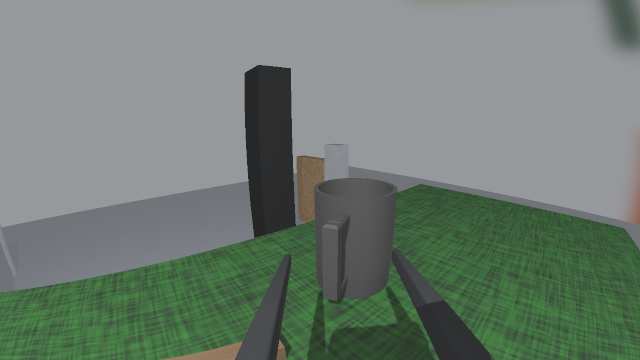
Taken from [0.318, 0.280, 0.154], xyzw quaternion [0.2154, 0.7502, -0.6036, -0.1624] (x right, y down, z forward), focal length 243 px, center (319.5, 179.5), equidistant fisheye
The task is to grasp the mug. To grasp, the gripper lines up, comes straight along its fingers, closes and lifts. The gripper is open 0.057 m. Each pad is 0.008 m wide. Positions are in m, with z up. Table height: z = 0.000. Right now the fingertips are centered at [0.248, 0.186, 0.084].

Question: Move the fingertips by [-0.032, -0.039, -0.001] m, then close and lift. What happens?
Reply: It's held firmly, and lifts cleanly.

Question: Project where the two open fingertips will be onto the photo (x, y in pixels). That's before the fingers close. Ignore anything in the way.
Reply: [308, 225] and [383, 222]

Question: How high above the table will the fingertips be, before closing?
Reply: 0.082 m
